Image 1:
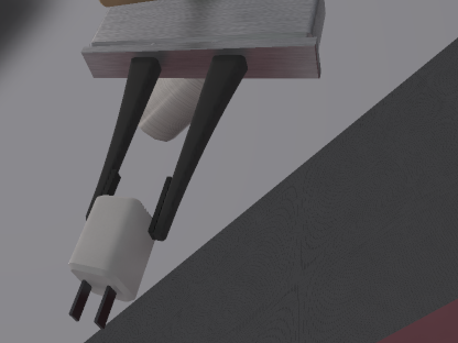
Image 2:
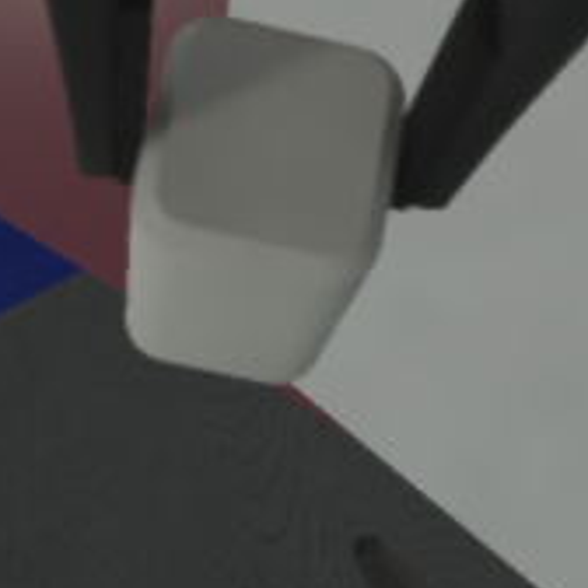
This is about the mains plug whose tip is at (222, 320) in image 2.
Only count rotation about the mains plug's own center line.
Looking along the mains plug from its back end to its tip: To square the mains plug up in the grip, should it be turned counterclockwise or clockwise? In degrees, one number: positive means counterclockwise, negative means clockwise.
8.0
